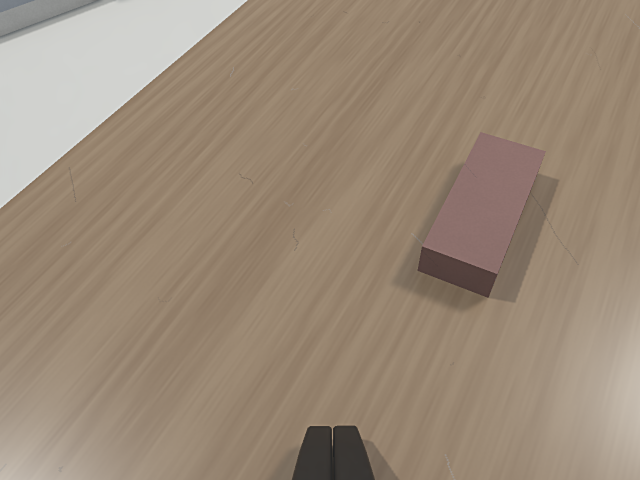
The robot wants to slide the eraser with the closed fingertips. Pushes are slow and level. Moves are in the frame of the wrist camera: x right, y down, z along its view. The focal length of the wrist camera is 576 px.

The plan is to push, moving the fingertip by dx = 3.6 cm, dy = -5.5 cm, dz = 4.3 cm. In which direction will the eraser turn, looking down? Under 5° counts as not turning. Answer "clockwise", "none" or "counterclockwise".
clockwise
